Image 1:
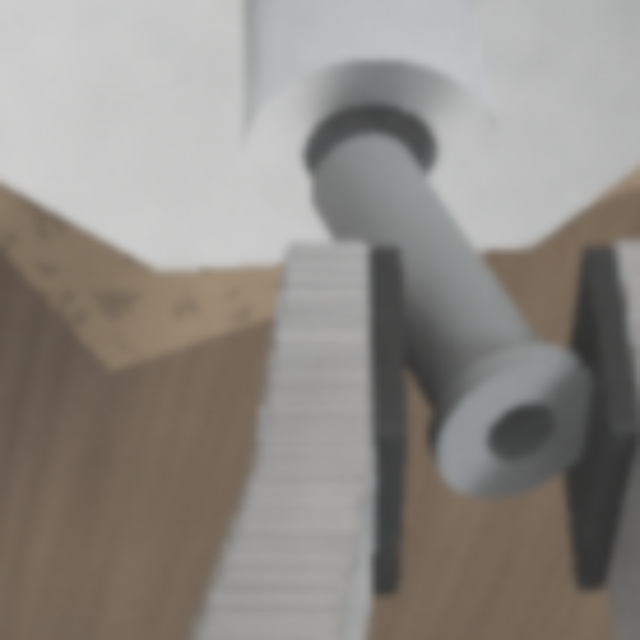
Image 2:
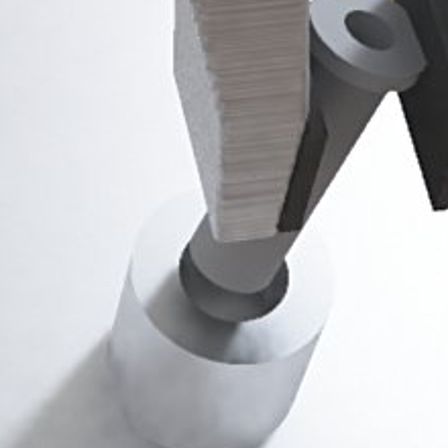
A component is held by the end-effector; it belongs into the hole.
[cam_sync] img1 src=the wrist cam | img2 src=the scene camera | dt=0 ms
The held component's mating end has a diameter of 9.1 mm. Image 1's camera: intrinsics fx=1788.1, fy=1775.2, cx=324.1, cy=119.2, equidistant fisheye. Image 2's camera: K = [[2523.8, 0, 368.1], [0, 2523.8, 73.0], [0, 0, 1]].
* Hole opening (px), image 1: (370, 154)
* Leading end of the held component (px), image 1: (362, 181)
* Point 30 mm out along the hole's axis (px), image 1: (392, 437)
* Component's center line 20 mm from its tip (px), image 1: (452, 324)
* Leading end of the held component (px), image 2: (231, 258)
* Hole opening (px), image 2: (234, 272)
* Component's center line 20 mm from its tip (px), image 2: (313, 122)
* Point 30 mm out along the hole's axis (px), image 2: (287, 110)
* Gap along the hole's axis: 3.2 mm
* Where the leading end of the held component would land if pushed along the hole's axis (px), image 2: (226, 274)
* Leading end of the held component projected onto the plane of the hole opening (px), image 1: (360, 155)
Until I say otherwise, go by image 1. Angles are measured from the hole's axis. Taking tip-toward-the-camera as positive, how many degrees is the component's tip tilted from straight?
-8.7 degrees
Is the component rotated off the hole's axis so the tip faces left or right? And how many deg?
17.3° left
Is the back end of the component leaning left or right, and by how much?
Right, 17.3°
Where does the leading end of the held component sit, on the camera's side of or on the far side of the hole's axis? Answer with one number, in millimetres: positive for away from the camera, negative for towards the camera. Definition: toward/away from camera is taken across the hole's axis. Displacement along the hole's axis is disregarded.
0.0
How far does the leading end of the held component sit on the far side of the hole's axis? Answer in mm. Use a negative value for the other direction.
0.0
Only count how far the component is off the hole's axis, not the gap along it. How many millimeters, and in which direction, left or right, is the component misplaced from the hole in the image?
0.8 mm, left
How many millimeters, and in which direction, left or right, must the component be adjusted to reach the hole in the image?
0.8 mm, right
